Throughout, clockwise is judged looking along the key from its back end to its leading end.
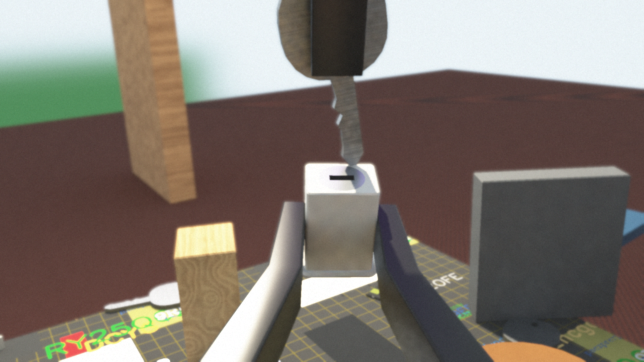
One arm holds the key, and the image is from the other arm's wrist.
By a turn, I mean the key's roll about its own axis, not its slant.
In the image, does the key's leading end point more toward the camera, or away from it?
Away

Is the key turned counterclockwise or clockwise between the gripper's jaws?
Counterclockwise
